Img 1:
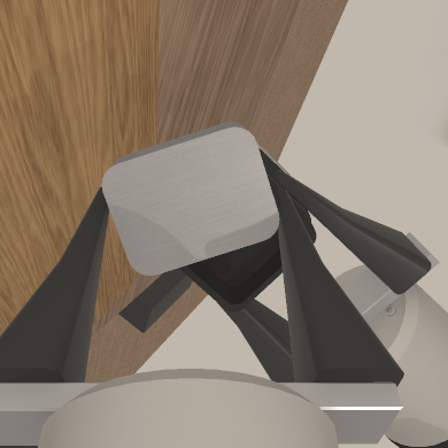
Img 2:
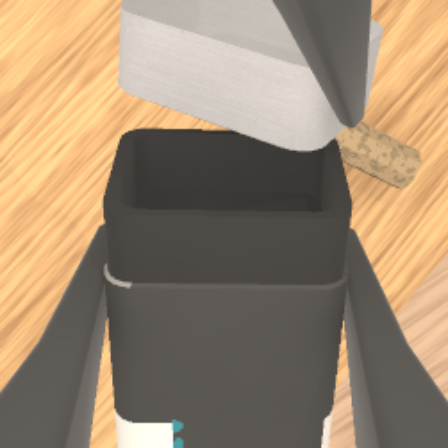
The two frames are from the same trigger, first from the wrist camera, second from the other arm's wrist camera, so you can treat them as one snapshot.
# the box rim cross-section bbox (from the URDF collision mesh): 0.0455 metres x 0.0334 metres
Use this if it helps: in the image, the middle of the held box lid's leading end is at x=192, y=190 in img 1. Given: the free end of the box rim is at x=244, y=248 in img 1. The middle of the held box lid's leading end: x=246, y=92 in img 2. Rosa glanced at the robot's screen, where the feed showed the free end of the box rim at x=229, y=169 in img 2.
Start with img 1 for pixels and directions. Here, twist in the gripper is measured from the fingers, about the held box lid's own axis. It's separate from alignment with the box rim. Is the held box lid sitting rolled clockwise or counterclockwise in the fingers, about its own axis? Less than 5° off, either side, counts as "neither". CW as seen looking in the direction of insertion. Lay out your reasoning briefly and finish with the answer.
Across its leading end, its midline runs from x=124, y=212 to x=260, y=168
Square in the fingers, that would run from x=119, y=189 to x=263, y=191
So it's rolled about 19° counterclockwise
Answer: counterclockwise
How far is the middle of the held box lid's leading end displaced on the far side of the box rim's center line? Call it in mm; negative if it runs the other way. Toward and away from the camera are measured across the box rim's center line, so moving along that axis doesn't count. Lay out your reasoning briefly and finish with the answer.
Img 1: leading end at x=192, y=190, box rim at x=244, y=248
Img 2: leading end at x=246, y=92, box rim at x=229, y=169
Let g be the gap along the axis, d the offset away from img 1's camera, and s the offset to the right in img 1
s ≈ -19.5 mm
In img 1 it looks -21.3 mm out along the axis: 0.39 g + 0.91 d + 0.12 s = -21.3
In img 2 it looks 17.5 mm out along the axis: 0.87 g - 0.34 d - 0.37 s = 17.5
Solving: g = 3.2 mm, d = -22.2 mm
Answer: -22.2
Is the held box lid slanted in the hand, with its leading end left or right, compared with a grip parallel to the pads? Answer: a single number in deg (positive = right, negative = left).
0
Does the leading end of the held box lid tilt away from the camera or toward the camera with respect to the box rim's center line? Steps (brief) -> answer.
Leading end at x=192, y=190
10 mm back along its center line: x=191, y=196
If it were straight, that would be at x=190, y=198
The difference has a component of 1.8 px toward the camera
At about 2.92 px/mm, that's 1.8 / 2.92 = 0.6 mm
Its tail end leans asin(0.6 / 10) = 3° that way, so its leading end points away from the camera
Answer: away
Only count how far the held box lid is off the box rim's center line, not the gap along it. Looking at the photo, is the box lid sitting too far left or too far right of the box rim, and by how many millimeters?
Too far left, 19.5 mm
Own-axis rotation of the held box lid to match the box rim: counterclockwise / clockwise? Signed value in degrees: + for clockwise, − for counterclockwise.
-28
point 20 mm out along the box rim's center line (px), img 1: x=247, y=272
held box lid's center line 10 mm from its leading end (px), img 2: x=251, y=50
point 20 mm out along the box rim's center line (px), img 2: x=231, y=74
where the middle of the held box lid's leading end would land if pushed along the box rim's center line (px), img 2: x=245, y=105
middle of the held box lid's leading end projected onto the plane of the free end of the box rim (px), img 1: x=192, y=187
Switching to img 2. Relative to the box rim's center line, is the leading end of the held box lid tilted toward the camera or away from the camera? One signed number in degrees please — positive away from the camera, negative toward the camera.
0
